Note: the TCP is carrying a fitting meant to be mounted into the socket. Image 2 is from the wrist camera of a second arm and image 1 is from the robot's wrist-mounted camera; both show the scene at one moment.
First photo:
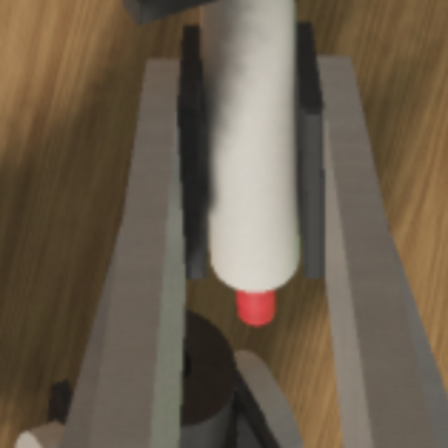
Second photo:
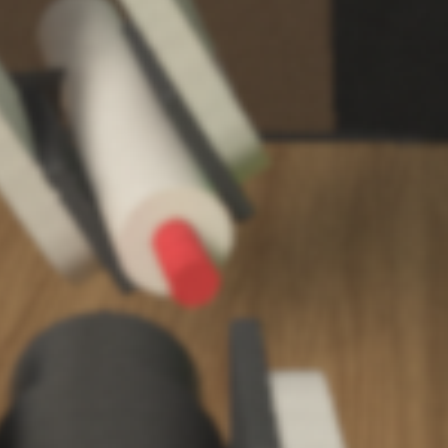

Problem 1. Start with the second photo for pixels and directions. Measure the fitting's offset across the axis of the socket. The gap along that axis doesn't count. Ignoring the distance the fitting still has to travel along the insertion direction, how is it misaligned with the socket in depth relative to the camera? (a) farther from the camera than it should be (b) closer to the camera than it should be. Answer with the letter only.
b
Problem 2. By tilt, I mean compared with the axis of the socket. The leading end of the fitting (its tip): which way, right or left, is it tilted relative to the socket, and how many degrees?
Right, 9°
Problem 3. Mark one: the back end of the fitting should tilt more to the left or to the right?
right
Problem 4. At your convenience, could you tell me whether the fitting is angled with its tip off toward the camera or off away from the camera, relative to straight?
Toward
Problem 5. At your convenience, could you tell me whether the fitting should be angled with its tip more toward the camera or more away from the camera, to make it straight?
Away
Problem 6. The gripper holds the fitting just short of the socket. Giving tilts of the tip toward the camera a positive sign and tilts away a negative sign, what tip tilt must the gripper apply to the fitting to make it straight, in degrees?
-4°
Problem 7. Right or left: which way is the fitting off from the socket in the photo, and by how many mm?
Right, 8.2 mm
